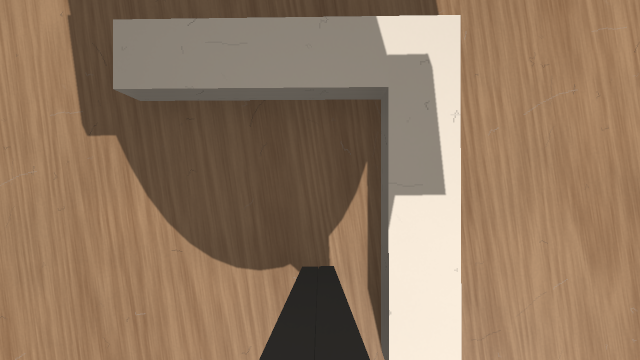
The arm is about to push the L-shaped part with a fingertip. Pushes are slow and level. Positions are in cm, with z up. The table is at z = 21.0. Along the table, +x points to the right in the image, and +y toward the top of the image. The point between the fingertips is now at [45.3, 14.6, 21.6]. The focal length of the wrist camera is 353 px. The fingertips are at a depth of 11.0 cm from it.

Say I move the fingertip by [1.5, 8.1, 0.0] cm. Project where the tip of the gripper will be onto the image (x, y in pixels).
[367, 17]

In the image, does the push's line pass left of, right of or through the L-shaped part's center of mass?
Through it

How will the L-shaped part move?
It slides along with almost no turn.

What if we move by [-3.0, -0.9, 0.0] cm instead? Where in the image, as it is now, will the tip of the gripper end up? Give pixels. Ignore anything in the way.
[223, 305]
